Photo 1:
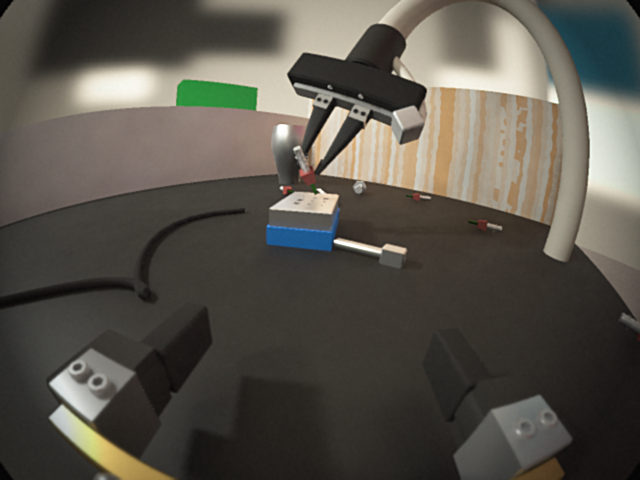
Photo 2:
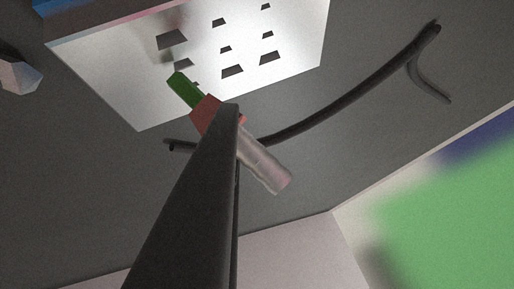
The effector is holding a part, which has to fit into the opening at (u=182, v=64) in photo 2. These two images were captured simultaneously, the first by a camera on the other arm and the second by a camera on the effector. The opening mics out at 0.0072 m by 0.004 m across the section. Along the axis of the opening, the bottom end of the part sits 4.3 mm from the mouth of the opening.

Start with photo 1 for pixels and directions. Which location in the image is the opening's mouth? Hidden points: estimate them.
[314, 197]
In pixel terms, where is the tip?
[316, 193]
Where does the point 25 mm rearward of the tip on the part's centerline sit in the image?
[307, 173]
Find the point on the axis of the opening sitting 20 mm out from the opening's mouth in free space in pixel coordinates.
[315, 178]
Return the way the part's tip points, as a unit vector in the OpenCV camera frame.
[0.32, 0.69, 0.65]
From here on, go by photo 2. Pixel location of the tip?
[172, 77]
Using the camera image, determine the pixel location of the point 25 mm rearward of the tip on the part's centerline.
[223, 127]
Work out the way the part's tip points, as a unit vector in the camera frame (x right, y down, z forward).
[-0.72, -0.69, 0.06]
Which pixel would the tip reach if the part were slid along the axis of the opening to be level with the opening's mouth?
[170, 68]
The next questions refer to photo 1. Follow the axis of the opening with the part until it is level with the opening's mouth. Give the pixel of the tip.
[315, 197]
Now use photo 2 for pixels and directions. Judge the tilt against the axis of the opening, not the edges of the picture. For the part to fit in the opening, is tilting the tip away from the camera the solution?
Yes
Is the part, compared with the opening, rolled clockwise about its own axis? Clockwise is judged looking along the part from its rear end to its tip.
no
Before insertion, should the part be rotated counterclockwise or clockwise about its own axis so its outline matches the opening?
clockwise
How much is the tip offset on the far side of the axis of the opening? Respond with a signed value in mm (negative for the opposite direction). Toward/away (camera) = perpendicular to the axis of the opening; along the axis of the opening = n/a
0
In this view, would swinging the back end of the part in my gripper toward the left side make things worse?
No
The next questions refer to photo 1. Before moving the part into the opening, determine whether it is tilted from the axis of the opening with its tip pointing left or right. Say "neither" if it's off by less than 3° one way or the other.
right
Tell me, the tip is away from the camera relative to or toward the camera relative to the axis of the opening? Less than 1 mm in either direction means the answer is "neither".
away
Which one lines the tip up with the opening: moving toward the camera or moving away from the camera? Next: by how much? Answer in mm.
5 mm toward
